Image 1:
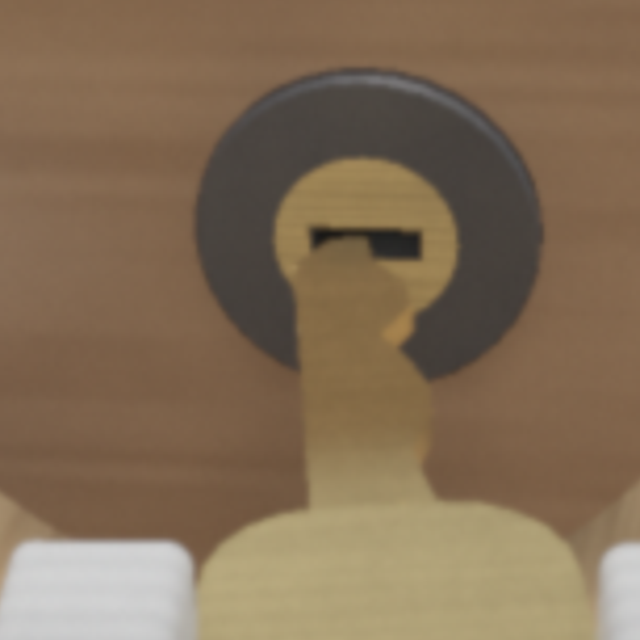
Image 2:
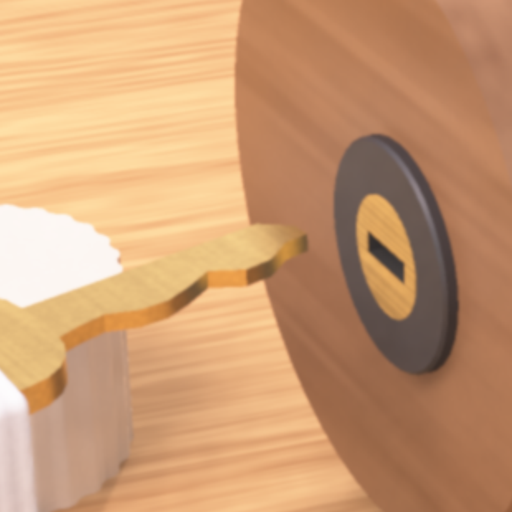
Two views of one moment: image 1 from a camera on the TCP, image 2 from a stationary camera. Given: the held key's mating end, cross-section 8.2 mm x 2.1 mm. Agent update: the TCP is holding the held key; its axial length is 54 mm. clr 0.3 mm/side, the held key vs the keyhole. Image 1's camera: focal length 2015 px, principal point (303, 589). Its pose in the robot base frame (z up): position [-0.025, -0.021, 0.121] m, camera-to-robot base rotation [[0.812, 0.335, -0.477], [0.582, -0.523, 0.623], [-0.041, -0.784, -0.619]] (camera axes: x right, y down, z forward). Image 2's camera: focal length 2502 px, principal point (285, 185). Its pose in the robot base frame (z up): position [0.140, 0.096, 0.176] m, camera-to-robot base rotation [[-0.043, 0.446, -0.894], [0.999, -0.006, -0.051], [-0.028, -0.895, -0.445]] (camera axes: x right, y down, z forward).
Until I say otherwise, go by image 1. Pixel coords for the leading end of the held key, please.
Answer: (349, 251)

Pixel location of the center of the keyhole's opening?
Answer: (365, 243)

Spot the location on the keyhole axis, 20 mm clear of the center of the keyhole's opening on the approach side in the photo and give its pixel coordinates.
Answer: (333, 383)

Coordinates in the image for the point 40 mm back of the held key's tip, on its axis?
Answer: (389, 604)

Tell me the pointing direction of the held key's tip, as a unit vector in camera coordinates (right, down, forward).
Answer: [-0.04, -0.62, 0.78]

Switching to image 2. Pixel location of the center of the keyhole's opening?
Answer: (386, 257)

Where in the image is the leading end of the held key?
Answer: (301, 238)

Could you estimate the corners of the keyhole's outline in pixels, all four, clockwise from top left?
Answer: (367, 229), (404, 262), (404, 285), (368, 251)

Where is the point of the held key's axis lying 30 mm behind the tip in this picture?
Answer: (62, 325)

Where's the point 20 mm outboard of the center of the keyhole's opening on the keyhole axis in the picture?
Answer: (220, 298)

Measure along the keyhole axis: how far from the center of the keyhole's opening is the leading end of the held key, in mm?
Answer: 10 mm

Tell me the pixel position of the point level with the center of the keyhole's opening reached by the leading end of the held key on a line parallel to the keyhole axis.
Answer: (386, 217)

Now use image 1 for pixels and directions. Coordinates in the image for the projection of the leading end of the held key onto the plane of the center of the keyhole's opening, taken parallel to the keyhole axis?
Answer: (366, 184)

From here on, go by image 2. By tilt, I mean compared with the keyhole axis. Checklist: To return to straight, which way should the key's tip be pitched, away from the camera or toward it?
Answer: The tip should be pitched 8° toward the camera.

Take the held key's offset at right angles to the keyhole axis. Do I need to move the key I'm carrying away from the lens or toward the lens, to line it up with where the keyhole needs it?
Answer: I need to move it away from the lens.

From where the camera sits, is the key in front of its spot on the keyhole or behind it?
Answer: in front

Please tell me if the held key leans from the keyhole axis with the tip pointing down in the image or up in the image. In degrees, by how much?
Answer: Up, 5°

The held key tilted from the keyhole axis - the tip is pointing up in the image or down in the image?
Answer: Up

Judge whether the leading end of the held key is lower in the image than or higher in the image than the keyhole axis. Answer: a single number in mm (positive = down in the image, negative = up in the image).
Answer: -4

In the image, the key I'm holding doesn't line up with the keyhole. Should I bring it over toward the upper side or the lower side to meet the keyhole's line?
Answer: lower

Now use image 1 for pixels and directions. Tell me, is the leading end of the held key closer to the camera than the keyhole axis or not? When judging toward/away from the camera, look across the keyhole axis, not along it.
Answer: Yes

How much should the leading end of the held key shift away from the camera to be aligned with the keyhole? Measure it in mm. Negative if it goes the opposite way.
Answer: 5
